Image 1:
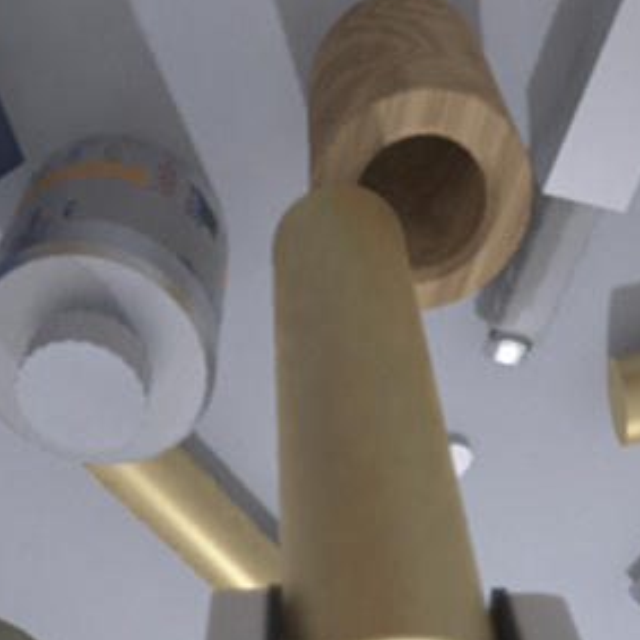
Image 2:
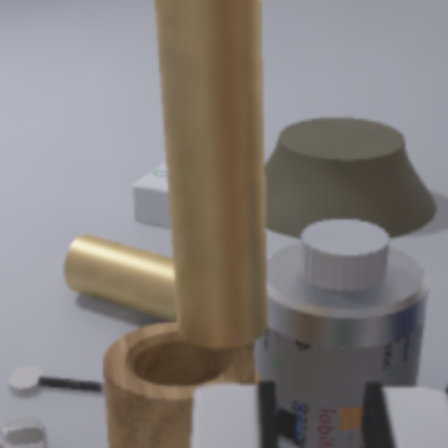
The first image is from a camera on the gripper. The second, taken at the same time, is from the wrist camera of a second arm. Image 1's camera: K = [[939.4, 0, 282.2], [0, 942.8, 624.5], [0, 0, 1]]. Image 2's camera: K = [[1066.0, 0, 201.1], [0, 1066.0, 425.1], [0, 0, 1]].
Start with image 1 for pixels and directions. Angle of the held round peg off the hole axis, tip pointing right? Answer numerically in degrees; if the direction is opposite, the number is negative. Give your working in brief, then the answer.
Tip at (337, 250)
50 mm back along its center line: (356, 407)
If it were straight, that would be at (346, 398)
The difference has a component of 8.4 px right
At about 6.49 px/mm, that's 8.4 / 6.49 = 1.3 mm
Its back end leans asin(1.3 / 50) = 1° that way, so its tip points left
So: -1
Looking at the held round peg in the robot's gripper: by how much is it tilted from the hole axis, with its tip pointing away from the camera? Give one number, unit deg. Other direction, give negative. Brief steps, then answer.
If it were straight, the held round peg would be seen about 25° from end-on
It's seen about 27° from end-on
Its back end leans 27 - 25 = 2° away from the camera, so its tip points toward the camera
So: -2
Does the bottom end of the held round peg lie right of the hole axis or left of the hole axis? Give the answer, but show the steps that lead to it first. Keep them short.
Tip at (337, 250), hole at (420, 209)
Gap along the axis ≈ 3.3 mm
Pushed straight in, it lands at (336, 243)
Its miss has a component of 87.0 px left
Scale that way ≈ 5.32 px/mm
Offset = 87.0 / 5.32 = 16.4 mm
So: Left
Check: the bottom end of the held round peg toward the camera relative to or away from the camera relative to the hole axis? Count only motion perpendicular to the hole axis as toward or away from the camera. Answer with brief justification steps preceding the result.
Image 1: tip at (337, 250), hole at (420, 209)
Image 2: tip at (222, 326), hole at (179, 358)
Let g be the gap along the axis, d the offset away from image 1's camera, and s the offset to the right in image 1
s ≈ -16.3 mm
In image 1 it looks 2.8 mm out along the axis: 0.4 g + 0.91 d + 0.1 s = 2.8
In image 2 it looks 8.5 mm out along the axis: 0.86 g + 0.44 d - 0.26 s = 8.5
Solving: g = 3.2 mm, d = 3.5 mm
So: Away
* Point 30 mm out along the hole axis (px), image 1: (436, 286)
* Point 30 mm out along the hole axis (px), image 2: (176, 257)
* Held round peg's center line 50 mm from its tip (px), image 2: (214, 152)
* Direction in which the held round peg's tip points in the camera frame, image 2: [0.05, 0.84, 0.55]
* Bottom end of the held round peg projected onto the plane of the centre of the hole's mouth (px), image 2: (222, 336)
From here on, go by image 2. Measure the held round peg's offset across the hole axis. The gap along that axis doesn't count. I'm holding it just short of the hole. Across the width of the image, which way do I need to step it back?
To the left.
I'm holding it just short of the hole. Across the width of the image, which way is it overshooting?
To the right.
